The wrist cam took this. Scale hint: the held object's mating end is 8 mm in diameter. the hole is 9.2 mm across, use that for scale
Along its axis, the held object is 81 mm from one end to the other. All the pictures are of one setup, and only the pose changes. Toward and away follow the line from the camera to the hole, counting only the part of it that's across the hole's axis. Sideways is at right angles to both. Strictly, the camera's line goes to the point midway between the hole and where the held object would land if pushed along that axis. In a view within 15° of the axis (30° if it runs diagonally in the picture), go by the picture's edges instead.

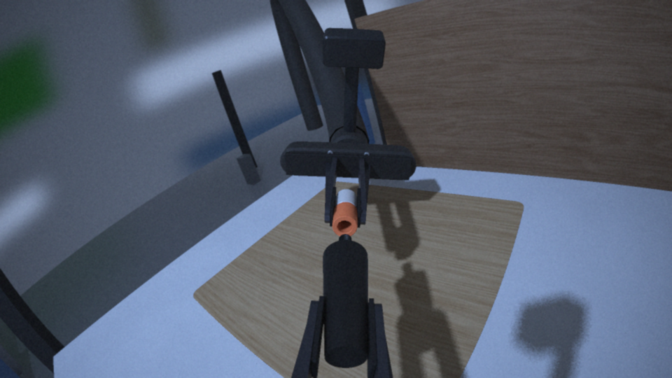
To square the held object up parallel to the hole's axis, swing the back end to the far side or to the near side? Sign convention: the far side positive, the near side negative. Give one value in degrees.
0
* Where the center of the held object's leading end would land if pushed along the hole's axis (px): (345, 229)
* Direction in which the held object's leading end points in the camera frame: [0.03, -0.45, 0.89]

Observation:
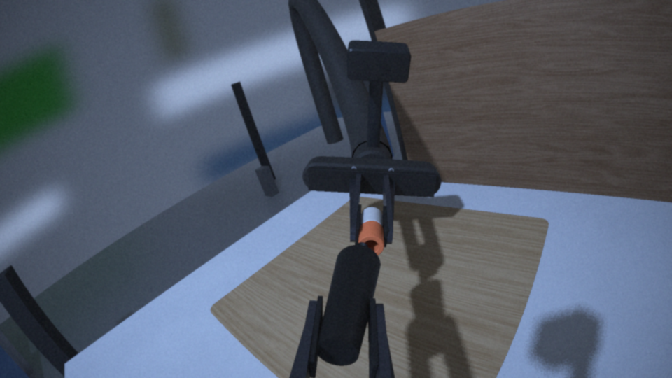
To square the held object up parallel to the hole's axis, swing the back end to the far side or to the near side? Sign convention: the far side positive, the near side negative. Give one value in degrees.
3
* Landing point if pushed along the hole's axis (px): (361, 247)
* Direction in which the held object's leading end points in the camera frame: [0.19, -0.35, 0.92]

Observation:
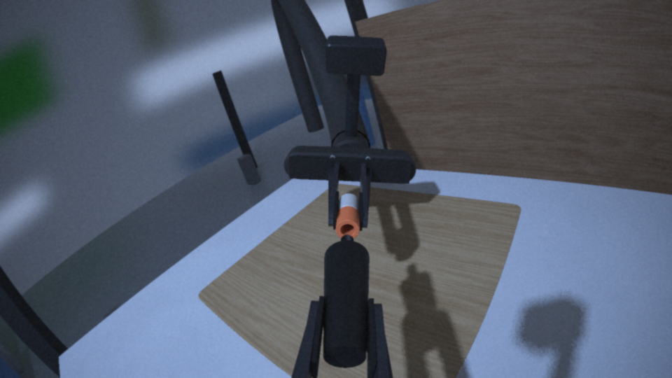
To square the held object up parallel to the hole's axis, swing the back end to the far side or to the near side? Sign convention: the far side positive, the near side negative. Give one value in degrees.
0
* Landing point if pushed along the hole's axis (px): (347, 224)
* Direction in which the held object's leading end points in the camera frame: [0.05, -0.44, 0.90]

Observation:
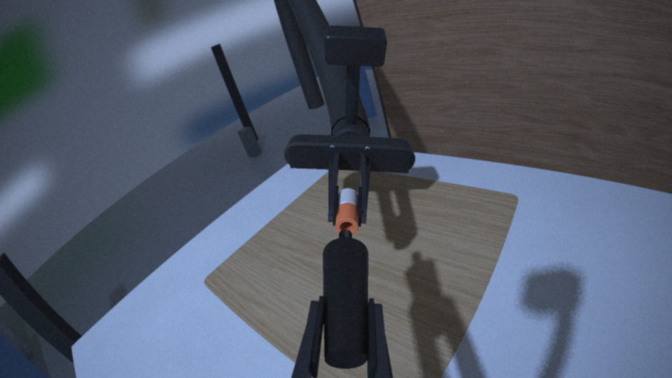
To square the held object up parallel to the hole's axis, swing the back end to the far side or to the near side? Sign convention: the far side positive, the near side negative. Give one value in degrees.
2
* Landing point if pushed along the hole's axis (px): (346, 211)
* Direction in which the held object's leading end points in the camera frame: [0.03, -0.50, 0.86]

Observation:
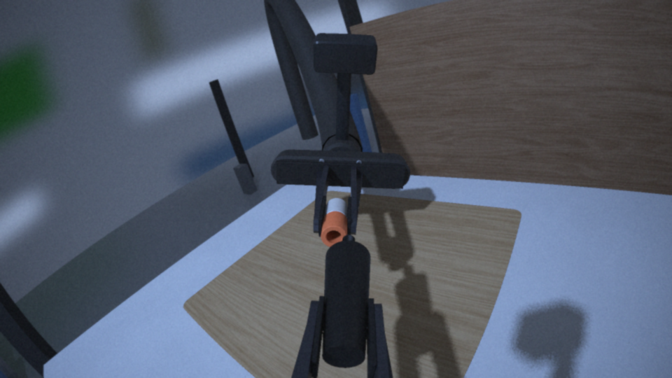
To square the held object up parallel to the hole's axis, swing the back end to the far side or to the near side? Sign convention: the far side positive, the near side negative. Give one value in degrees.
-2
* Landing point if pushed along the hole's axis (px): (348, 238)
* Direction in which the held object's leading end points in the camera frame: [0.06, -0.44, 0.90]

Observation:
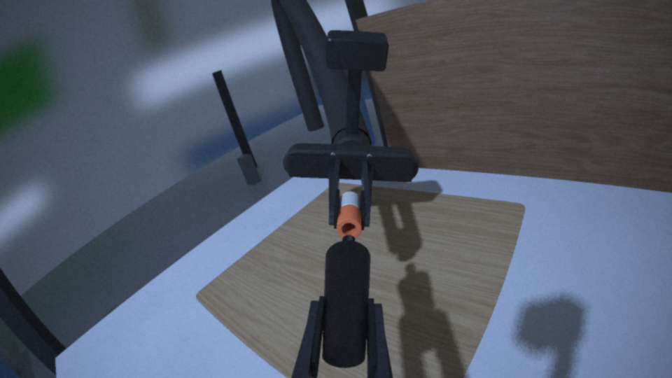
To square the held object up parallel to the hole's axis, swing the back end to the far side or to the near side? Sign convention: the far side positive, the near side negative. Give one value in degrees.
0
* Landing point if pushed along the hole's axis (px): (349, 229)
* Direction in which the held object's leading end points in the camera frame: [0.06, -0.44, 0.90]

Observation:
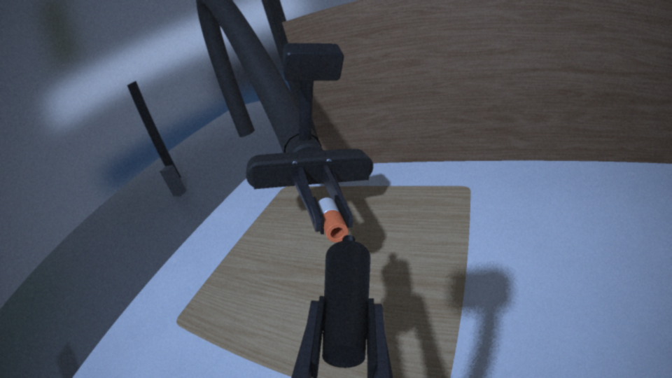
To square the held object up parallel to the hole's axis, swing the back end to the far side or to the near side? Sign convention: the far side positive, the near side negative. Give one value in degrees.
7
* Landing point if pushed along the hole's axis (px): (338, 217)
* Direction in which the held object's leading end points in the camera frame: [0.06, -0.44, 0.90]

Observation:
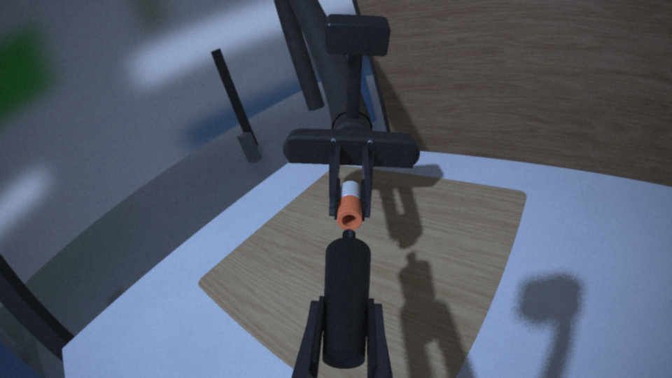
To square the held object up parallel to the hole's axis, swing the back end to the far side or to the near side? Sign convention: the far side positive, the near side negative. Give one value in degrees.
0
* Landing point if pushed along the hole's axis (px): (349, 220)
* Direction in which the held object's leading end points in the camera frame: [0.06, -0.51, 0.86]
